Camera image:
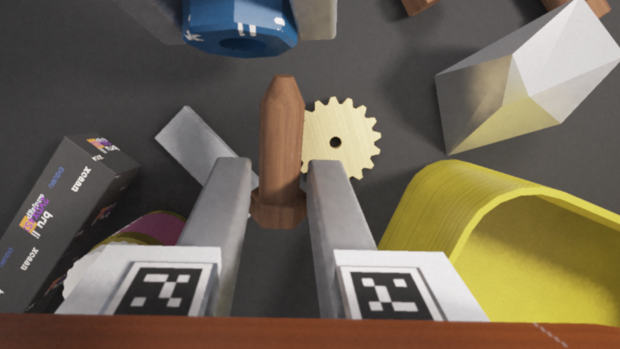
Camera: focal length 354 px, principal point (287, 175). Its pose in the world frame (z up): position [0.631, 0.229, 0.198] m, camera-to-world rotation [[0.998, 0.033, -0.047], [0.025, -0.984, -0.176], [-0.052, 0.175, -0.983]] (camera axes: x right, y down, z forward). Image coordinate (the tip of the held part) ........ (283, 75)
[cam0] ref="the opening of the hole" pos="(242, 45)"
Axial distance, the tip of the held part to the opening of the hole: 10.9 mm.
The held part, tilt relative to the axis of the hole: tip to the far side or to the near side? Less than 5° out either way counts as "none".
near side
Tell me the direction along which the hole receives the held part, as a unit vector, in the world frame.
[0.00, 1.00, -0.09]
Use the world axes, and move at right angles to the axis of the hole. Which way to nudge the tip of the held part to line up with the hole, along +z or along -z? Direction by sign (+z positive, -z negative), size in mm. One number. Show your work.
Move right ≈ -14.4 mm, along [0.99, -0.01, -0.12]
Move to the far side ≈ 4.8 mm, along [-0.12, -0.09, -0.99]
z: -14.4 × -0.12 + 4.8 × -0.99 = -3.0 mm
Answer: -3.0
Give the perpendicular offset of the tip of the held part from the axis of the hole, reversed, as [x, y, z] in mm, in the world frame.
[-14.9, -0.3, -3.0]
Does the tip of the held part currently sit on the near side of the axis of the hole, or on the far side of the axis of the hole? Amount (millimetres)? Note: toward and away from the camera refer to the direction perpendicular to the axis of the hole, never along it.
4.8 mm to the near side
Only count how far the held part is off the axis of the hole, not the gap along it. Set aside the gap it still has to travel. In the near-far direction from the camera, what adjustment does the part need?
Move it farther from the camera.
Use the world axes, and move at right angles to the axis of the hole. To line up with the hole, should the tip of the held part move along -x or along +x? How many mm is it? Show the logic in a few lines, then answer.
Move right ≈ -14.4 mm, along [0.99, -0.01, -0.12]
Move to the far side ≈ 4.8 mm, along [-0.12, -0.09, -0.99]
x: -14.4 × 0.99 + 4.8 × -0.12 = -14.8 mm
Answer: 14.8 mm -x
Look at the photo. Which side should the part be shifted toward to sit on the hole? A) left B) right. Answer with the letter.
A
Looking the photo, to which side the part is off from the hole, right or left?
Right
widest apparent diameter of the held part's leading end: 19 px
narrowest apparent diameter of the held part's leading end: 4 px
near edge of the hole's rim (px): (241, 37)
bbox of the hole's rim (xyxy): [218, 37, 266, 51]
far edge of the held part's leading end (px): (283, 74)
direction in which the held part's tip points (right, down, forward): [0.05, -0.90, -0.44]
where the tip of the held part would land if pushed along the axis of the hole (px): (284, 43)
